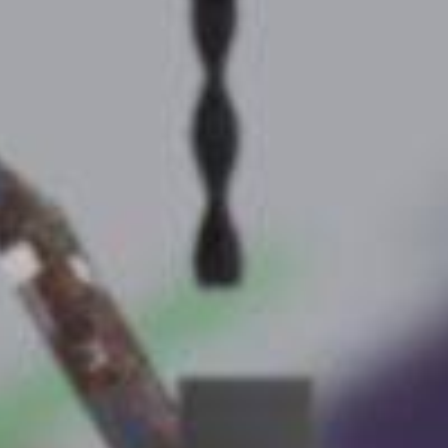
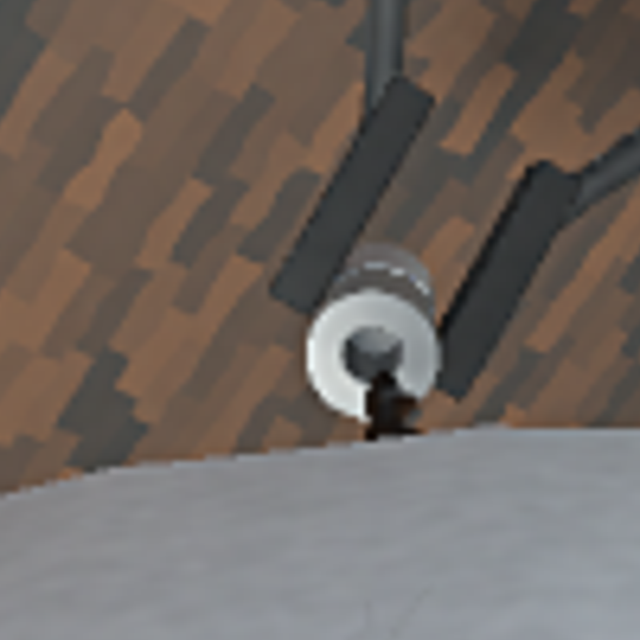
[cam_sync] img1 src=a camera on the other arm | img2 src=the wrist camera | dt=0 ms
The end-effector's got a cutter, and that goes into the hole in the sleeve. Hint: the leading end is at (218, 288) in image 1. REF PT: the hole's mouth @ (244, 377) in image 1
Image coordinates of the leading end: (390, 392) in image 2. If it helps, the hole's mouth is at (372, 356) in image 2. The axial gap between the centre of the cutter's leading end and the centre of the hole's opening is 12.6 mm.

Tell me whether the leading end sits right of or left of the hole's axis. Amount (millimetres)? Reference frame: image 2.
Right, 2.9 mm
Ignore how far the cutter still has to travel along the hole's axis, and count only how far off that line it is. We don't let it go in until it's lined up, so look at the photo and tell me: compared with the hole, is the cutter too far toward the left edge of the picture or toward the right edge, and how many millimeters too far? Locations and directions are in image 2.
Toward the right edge, 2.9 mm
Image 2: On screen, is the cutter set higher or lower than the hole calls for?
lower
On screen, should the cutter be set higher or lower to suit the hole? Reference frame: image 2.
higher
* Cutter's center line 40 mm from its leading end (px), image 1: (213, 16)
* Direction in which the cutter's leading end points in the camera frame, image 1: [0.03, 0.98, -0.19]
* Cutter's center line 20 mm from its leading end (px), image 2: (394, 430)
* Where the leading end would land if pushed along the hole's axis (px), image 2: (392, 370)
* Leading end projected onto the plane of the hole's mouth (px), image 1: (219, 377)
